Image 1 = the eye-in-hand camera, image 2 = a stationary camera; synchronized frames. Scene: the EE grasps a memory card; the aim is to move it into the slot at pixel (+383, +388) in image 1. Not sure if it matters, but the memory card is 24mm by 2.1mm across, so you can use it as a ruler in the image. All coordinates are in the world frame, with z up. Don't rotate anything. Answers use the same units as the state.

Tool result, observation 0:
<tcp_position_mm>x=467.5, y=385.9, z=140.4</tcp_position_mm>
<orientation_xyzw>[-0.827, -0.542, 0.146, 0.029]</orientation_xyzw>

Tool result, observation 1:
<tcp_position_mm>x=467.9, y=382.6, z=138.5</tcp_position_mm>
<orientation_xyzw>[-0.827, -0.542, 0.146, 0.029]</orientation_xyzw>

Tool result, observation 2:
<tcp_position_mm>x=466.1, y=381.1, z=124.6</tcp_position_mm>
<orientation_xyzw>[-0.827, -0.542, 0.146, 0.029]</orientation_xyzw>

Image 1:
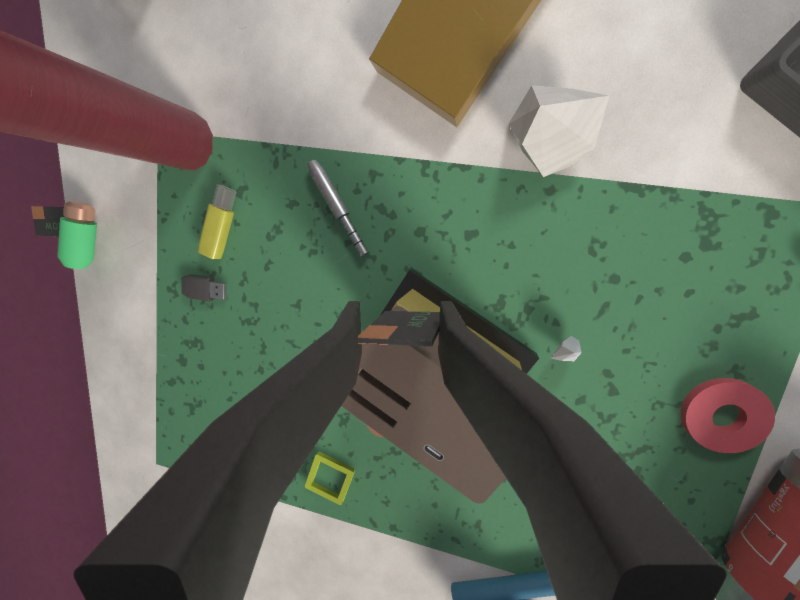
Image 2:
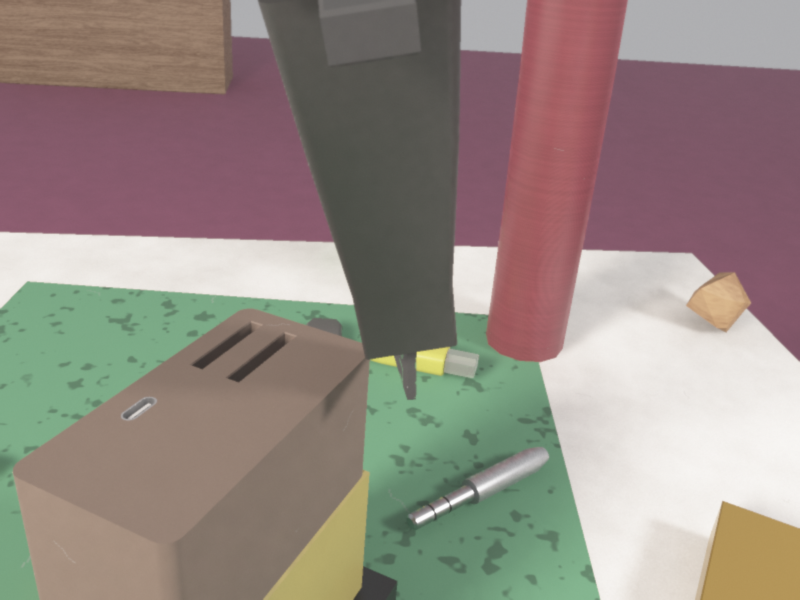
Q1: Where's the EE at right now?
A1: x=466.1, y=381.1, z=124.6
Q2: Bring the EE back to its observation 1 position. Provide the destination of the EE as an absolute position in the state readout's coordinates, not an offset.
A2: x=467.9, y=382.6, z=138.5
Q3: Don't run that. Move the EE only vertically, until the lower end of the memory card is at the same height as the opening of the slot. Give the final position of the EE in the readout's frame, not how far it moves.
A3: x=466.1, y=381.1, z=121.0
